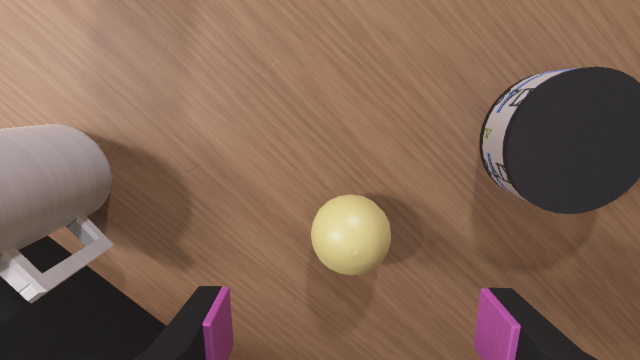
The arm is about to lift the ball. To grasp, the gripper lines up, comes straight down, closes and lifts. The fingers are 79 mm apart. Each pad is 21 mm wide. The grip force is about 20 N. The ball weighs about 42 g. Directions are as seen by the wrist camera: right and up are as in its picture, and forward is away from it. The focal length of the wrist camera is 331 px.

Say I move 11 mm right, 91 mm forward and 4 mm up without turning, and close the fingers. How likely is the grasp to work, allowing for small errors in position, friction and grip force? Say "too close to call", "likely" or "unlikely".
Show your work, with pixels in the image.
Open fingertips: (290, 247) and (422, 247)
Their height above the table: 44 mm
Way in: clear.
The fingers overlap it by 8 mm from their tips.
They meet a corner or a slope.
That's too steep for friction to hold.
Answer: unlikely

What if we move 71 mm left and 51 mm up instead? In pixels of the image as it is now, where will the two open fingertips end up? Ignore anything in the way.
(12, 158) and (255, 158)
